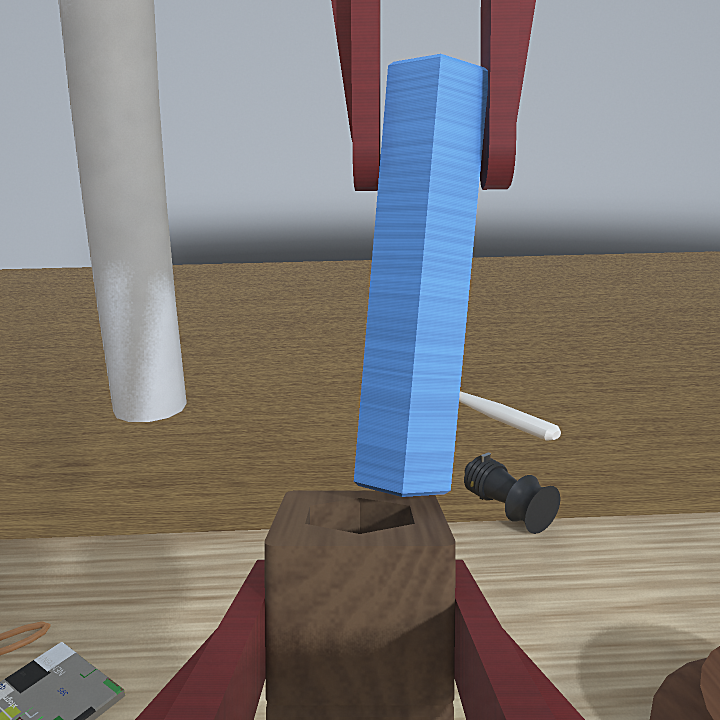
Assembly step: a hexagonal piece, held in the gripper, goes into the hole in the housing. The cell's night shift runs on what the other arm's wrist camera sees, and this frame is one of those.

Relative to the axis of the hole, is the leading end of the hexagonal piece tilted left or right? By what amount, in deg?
5° left
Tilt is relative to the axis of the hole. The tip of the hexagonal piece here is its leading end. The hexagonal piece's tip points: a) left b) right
a
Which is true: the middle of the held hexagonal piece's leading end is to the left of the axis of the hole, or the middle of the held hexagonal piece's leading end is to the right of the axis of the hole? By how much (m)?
0.0068 m right
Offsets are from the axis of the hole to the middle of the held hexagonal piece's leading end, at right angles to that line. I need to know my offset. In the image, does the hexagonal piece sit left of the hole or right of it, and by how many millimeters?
Right of it, 6.8 mm
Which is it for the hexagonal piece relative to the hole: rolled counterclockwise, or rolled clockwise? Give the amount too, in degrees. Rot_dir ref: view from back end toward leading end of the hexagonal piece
3° clockwise
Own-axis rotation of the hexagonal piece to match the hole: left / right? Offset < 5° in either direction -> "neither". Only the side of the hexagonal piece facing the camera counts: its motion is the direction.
neither
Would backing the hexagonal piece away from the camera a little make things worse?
Yes
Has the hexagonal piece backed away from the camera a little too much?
Yes
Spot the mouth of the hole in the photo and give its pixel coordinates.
[360, 514]
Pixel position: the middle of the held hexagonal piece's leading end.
[401, 483]
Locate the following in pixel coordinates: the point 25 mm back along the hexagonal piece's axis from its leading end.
[414, 336]
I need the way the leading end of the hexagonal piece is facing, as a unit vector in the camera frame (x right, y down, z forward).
[-0.08, 0.99, 0.06]
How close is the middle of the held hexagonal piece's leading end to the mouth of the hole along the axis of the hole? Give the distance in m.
0.0034 m
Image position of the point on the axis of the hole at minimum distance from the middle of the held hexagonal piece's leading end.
[360, 493]
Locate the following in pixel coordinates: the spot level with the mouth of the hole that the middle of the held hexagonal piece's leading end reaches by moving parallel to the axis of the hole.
[401, 503]
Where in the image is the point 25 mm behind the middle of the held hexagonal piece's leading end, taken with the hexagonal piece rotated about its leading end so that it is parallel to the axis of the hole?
[401, 336]
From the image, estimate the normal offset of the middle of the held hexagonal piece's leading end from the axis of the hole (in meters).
0.0094
